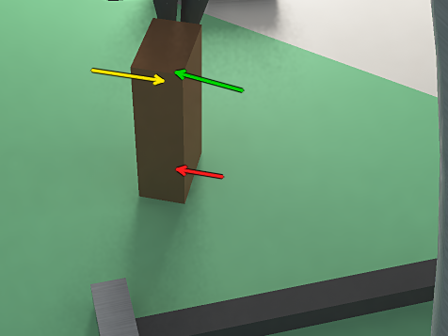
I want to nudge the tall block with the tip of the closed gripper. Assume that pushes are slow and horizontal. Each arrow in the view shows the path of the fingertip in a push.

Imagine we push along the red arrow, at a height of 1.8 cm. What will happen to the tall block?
It slides, and turns clockwise by about 25° (seen from above).
